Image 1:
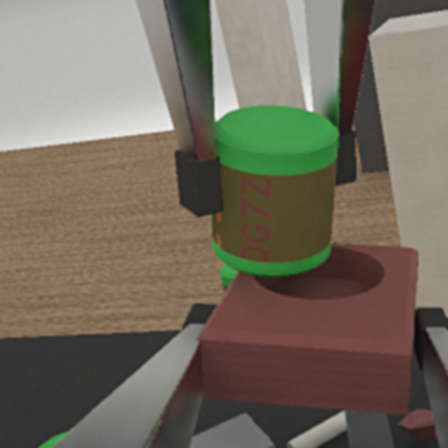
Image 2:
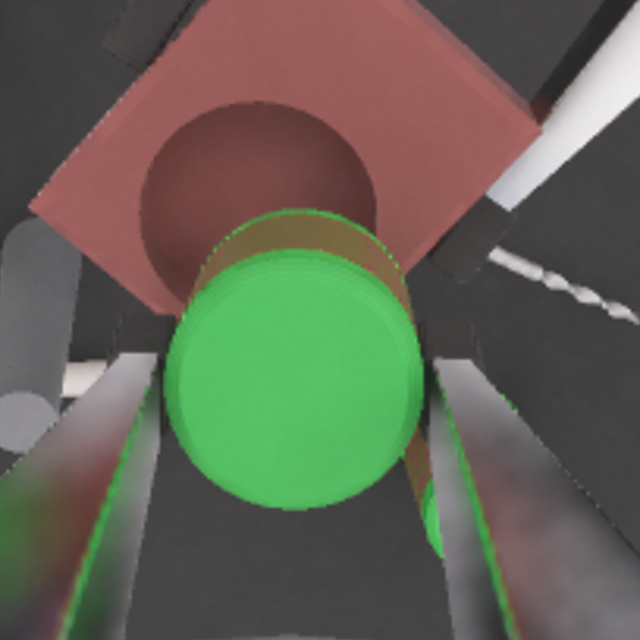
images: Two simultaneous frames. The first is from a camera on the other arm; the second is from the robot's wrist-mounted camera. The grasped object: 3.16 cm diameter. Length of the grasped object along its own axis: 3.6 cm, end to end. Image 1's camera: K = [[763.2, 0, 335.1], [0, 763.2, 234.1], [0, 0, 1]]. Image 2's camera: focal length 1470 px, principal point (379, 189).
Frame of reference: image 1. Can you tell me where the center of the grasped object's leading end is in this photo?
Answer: (271, 251)

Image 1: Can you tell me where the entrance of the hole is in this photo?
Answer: (319, 270)

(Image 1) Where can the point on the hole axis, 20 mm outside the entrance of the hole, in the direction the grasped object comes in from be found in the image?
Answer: (319, 197)

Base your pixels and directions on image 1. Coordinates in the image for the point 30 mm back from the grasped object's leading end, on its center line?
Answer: (274, 146)

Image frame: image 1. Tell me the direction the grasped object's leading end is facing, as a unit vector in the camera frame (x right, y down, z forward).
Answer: [-0.06, 0.89, 0.46]

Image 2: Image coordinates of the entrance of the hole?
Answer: (258, 218)

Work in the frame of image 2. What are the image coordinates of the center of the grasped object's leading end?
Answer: (301, 314)

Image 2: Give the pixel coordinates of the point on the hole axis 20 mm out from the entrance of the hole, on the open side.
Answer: (247, 265)

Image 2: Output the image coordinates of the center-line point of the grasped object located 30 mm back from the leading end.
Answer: (295, 375)

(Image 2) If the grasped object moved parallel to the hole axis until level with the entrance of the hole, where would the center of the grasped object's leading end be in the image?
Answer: (301, 309)

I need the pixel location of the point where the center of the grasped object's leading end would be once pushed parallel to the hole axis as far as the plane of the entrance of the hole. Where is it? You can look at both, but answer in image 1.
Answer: (271, 258)

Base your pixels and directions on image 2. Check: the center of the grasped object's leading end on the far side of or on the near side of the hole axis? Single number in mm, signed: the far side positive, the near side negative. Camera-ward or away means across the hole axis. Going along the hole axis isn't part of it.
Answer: +13

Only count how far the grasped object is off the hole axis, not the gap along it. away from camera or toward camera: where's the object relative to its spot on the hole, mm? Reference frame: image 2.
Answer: away from camera, 13 mm

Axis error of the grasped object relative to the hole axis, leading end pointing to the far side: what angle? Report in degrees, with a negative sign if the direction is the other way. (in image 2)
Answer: +7

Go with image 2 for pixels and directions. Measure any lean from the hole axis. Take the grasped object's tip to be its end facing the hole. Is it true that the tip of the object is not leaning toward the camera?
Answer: Yes
